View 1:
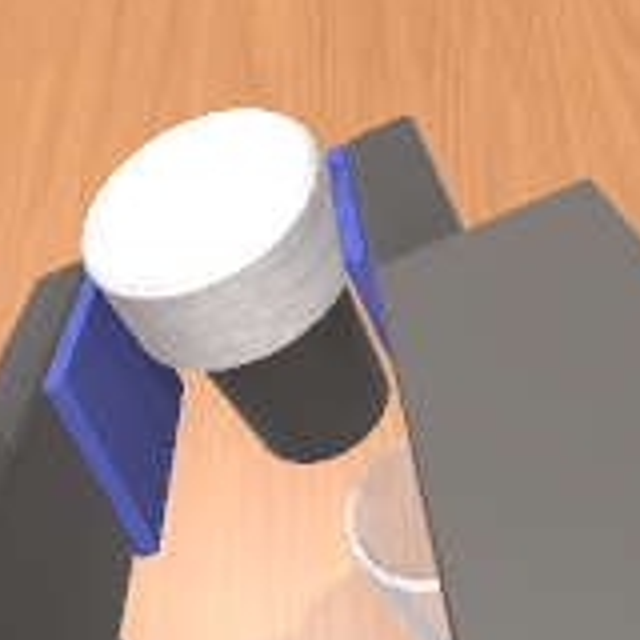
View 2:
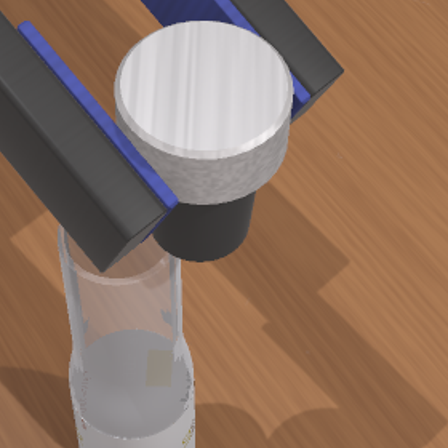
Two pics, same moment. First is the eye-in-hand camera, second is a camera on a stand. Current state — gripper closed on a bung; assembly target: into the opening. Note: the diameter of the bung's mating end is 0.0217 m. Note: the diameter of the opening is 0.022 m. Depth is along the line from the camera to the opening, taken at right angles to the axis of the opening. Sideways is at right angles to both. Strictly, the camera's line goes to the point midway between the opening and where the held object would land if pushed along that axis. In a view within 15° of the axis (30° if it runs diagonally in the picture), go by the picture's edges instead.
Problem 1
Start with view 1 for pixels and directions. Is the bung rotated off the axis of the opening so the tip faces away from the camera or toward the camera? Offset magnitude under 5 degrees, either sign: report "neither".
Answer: neither
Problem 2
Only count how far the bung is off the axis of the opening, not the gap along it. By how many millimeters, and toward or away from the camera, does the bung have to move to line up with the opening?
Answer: 15.9 mm toward the camera.
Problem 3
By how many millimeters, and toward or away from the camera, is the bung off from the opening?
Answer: 15.9 mm away from the camera.
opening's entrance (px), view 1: (431, 503)
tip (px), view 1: (321, 403)
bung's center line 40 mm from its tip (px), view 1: (196, 199)
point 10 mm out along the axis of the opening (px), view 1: (408, 463)
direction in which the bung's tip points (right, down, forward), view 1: [0.40, 0.68, 0.62]
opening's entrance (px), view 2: (118, 232)
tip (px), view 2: (199, 219)
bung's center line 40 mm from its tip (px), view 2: (204, 87)
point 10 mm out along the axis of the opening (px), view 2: (115, 203)
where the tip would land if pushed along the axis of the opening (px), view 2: (199, 249)
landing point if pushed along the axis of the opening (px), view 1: (347, 444)
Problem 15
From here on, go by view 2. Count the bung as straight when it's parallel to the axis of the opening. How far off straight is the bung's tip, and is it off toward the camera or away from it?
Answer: 2°, away from the camera
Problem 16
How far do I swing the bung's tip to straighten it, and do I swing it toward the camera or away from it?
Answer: 2°, toward the camera
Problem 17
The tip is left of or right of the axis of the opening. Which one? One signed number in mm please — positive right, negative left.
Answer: +16.0
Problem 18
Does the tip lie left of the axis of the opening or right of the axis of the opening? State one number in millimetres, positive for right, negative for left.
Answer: +16.0
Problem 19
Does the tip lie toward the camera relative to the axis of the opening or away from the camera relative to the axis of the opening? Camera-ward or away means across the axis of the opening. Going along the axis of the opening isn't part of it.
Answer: toward
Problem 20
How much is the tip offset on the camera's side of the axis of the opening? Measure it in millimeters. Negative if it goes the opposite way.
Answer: +5.1
